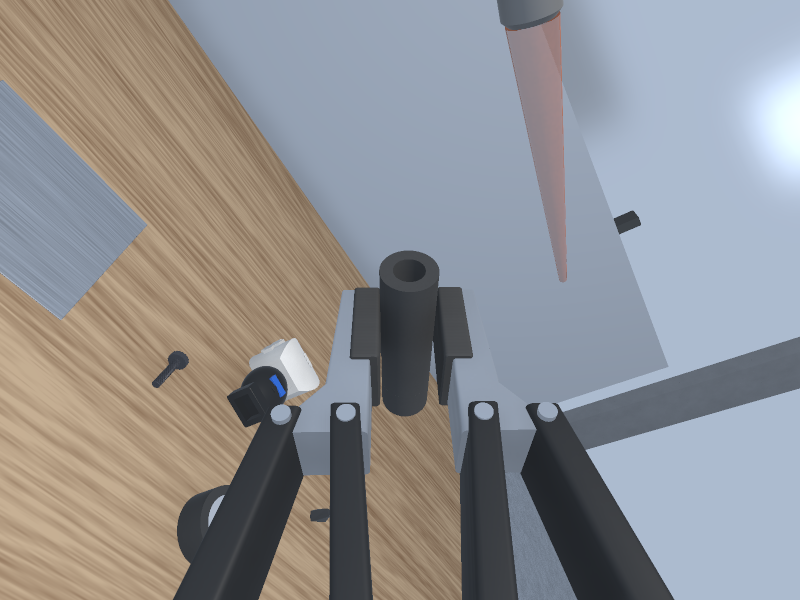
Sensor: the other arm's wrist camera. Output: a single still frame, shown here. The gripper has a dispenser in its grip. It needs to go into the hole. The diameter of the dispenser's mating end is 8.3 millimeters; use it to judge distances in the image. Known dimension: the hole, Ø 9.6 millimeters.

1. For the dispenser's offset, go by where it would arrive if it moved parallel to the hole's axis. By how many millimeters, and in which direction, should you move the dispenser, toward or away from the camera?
17.9 mm away from the camera
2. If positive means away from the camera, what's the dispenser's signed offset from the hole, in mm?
-17.9 mm
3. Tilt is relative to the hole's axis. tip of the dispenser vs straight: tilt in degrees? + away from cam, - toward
-2°
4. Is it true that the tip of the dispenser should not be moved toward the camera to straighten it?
Yes
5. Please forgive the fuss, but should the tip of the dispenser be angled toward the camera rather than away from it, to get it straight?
No
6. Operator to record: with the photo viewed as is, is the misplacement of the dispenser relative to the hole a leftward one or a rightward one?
Rightward
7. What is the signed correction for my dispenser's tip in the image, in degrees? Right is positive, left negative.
-19°
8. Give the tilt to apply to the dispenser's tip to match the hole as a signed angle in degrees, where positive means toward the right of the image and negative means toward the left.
-19°
